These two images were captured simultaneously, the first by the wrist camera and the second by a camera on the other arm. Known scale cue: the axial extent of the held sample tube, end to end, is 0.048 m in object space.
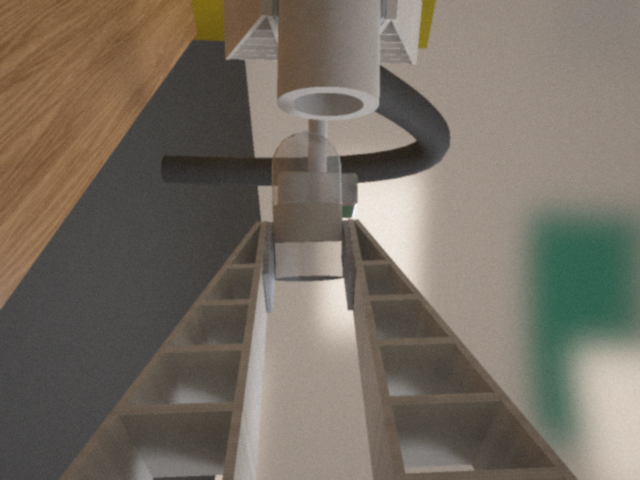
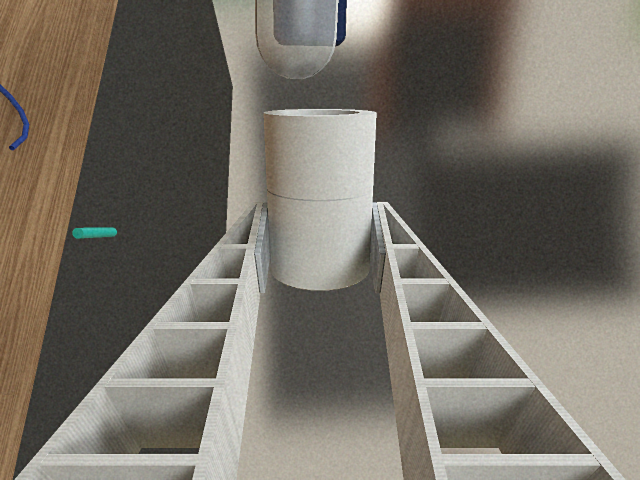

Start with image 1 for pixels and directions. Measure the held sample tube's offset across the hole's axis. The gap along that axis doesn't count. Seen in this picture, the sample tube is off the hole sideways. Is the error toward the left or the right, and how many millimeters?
Toward the left, 7.2 mm
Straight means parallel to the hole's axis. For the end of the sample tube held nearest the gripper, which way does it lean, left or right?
right
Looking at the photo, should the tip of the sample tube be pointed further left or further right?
It should be pointed further right.
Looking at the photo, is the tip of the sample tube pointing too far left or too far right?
It's pointing too far left.
